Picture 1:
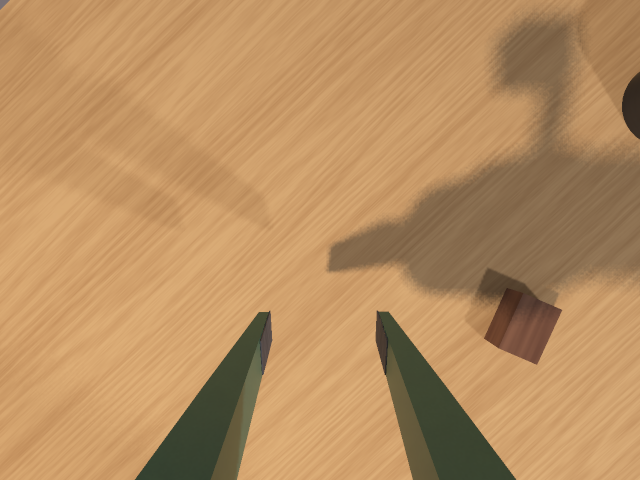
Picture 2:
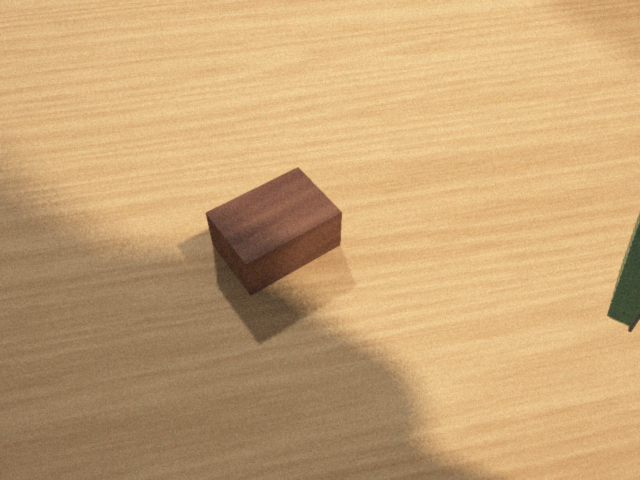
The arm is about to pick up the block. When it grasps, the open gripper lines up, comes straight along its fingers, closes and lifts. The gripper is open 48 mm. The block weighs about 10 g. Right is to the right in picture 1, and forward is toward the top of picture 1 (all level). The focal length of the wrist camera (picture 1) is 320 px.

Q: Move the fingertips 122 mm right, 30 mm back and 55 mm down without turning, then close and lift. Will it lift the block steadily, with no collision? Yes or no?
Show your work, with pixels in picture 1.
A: Open fingertips: (477, 347) and (554, 347)
Their height above the table: 10 mm
Way in: clear.
The fingers overlap it by 9 mm from their tips.
Width at the pads: 29 mm
Once gripped, the pads press on it about 10° from head-on.
Weight: about 10 g
Center of mass: (521, 324)
The pads can hold that.
Answer: Yes

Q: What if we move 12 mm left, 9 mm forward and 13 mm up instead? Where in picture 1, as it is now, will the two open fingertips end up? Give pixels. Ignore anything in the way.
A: (237, 312) and (351, 311)

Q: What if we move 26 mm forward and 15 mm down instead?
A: (275, 265) and (371, 264)
